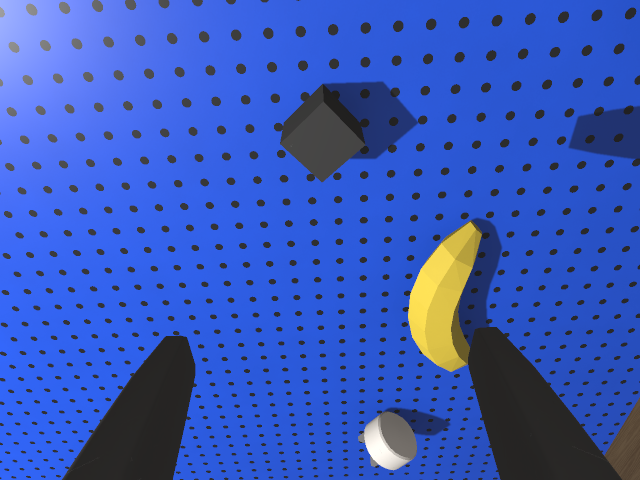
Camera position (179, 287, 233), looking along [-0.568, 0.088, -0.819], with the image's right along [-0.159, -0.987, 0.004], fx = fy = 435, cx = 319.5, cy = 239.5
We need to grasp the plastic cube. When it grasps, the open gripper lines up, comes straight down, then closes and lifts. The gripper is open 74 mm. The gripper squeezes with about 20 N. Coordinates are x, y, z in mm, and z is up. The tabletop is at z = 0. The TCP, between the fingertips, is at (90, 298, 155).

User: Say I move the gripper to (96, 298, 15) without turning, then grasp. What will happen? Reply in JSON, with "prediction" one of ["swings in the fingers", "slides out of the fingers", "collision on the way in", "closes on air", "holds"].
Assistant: {"prediction": "holds"}

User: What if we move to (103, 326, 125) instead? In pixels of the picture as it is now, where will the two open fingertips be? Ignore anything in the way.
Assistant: (114, 259) and (352, 251)

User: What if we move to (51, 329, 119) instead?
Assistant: (170, 355) and (360, 350)

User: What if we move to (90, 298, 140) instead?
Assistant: (203, 312) and (456, 305)

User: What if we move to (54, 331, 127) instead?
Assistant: (155, 367) and (355, 362)

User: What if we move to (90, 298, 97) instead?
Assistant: (228, 230) and (426, 224)

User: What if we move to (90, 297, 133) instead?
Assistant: (212, 294) and (453, 287)
